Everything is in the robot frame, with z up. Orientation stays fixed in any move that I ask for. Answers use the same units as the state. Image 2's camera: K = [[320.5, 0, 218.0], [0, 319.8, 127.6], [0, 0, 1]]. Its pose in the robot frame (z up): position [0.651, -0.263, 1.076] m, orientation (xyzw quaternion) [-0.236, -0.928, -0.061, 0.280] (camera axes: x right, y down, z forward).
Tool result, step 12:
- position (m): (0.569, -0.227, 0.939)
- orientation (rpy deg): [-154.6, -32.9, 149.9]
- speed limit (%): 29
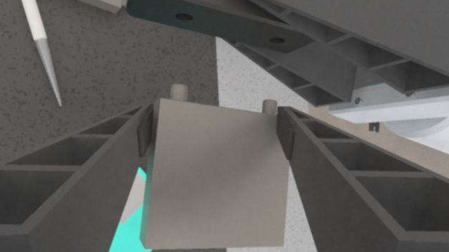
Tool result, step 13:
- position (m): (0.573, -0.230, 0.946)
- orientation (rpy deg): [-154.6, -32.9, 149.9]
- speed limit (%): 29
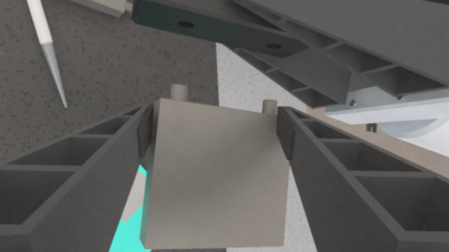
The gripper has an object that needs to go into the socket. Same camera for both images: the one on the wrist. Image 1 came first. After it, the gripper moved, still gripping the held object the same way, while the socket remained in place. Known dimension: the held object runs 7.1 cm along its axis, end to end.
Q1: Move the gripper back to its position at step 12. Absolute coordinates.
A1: (0.569, -0.227, 0.939)

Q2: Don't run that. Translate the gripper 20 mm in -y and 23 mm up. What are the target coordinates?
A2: (0.573, -0.250, 0.969)
